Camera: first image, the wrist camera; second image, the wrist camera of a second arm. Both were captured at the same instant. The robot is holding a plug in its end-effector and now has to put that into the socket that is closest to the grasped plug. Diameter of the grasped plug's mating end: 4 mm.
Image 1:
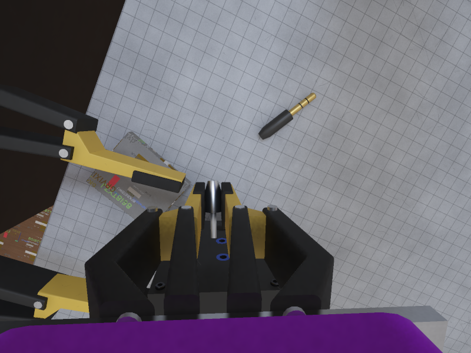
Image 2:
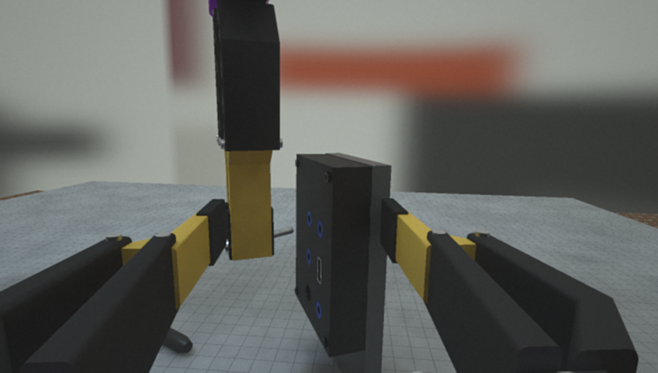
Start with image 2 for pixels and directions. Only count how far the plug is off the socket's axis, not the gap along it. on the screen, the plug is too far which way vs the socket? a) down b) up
a
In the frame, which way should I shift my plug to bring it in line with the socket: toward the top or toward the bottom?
top
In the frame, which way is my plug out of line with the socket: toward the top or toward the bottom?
bottom
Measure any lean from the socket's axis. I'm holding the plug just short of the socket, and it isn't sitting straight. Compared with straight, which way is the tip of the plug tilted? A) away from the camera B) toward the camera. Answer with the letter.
B
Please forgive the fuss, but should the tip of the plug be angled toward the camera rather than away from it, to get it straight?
No
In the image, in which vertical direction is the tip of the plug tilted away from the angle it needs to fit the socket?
Up
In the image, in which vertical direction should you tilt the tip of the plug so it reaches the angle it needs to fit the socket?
Down
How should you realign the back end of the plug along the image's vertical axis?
Tilt it up
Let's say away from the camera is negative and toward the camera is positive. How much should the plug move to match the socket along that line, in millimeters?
-4.9 mm
